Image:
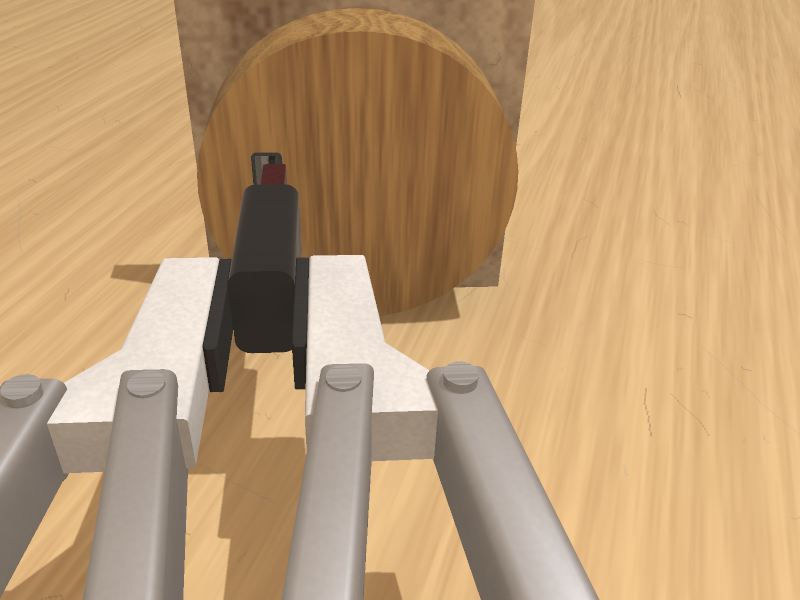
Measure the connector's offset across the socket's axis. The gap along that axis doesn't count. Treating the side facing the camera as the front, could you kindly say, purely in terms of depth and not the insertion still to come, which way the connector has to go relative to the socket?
Toward the back
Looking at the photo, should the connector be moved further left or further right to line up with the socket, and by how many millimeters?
Further left, 1.7 mm
